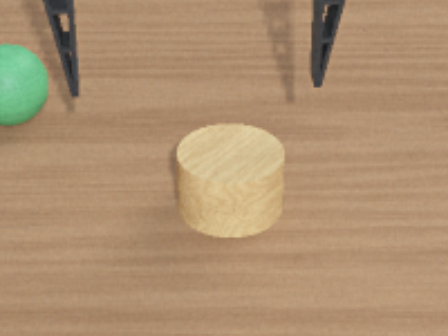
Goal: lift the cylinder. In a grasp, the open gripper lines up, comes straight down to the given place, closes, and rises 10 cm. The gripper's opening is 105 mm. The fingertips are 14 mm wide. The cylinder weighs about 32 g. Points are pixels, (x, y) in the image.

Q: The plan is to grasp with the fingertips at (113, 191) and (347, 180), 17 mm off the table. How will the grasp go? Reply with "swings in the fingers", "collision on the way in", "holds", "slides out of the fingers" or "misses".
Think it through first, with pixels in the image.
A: Way in: clear.
The fingers overlap it by 12 mm from their tips.
Width at the pads: 47 mm
Once gripped, the pads press on it about 5° from head-on.
Weight: about 32 g
Center of mass: (230, 179), 8 mm horizontally from the middle of where it's gripped
The pads can hold that.
Answer: holds
